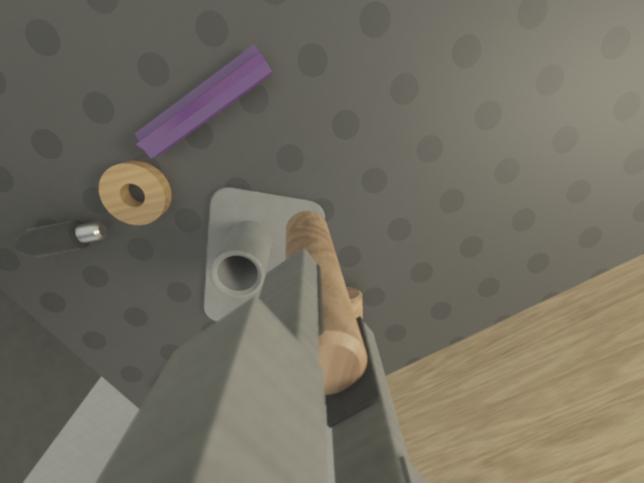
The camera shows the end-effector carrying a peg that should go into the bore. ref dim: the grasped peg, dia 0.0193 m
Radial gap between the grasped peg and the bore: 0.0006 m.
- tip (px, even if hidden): (306, 229)
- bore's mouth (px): (237, 275)
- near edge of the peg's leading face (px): (310, 213)
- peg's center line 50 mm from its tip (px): (314, 286)
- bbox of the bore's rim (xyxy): [216, 256, 257, 292]
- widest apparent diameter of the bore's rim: 41 px
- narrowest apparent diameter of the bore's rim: 35 px
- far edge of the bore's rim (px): (234, 292)
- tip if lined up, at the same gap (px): (234, 281)
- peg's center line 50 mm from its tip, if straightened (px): (309, 282)
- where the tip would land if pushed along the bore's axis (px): (306, 224)

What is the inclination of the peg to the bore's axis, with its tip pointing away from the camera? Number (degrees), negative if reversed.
-1

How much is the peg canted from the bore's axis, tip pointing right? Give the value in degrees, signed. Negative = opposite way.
-2

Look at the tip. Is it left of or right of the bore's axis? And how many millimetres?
right, 28.2 mm

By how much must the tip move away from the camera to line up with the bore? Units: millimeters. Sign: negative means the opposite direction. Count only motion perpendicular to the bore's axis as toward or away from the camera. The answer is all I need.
34.6

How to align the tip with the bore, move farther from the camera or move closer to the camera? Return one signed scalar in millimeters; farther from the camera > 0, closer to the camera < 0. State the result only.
34.6
